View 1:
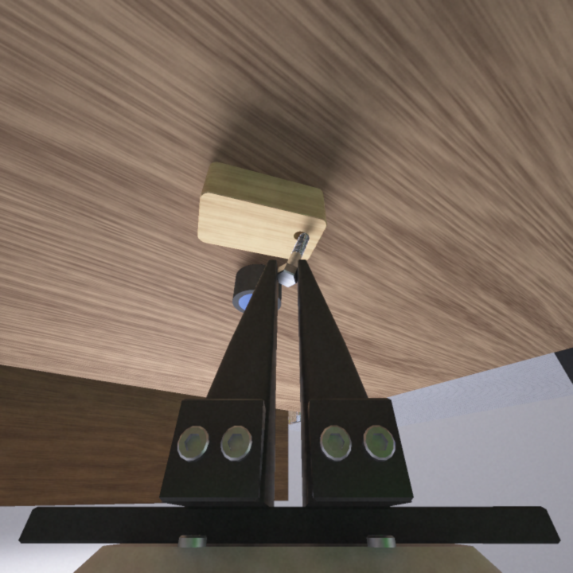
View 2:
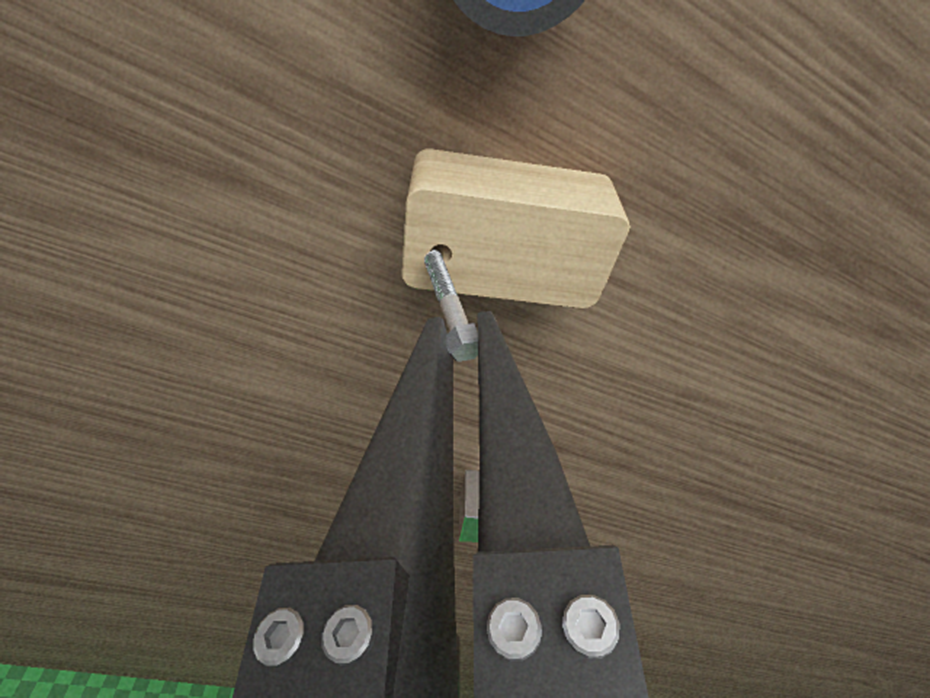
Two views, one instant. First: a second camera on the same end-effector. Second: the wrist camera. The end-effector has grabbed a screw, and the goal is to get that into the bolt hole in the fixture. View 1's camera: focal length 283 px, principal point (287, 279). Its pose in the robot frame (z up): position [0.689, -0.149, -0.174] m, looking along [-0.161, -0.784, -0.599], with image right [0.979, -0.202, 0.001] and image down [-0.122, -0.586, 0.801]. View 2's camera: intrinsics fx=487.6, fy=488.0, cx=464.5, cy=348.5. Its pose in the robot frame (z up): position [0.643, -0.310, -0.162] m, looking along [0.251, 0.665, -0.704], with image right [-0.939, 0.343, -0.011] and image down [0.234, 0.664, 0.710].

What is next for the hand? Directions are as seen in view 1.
Swing the screw's tail end 15.1° right and 13.4° to the far side, pivoting on its leading end. Move the screw 2.3 mm left. Then slide it straight in.
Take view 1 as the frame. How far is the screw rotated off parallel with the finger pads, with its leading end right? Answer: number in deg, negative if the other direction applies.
+15.9
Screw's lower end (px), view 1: (304, 237)
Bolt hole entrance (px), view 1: (299, 235)
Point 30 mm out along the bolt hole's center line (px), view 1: (301, 287)
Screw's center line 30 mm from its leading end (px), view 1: (287, 276)
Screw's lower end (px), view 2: (432, 257)
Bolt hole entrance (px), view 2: (441, 253)
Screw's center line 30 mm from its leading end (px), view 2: (466, 346)
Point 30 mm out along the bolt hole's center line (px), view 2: (434, 331)
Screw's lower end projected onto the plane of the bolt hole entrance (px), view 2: (432, 255)
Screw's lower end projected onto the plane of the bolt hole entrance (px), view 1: (304, 235)
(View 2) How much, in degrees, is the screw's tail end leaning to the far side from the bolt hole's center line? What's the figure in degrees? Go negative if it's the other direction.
+7.6
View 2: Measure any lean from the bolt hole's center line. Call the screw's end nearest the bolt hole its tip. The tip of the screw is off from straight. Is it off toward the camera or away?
toward
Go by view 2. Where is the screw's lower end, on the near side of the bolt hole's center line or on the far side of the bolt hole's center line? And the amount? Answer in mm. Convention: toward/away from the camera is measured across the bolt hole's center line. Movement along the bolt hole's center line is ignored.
Far side, 0.7 mm
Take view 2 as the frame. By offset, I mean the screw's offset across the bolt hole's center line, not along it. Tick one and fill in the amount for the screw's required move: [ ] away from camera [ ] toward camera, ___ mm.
Toward camera, 0.7 mm
